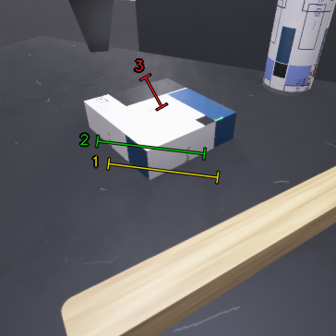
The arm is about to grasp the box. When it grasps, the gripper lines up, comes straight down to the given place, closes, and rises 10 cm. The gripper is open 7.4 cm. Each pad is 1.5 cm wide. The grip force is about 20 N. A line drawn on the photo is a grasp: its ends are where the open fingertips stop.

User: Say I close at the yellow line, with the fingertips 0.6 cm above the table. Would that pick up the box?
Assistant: No.
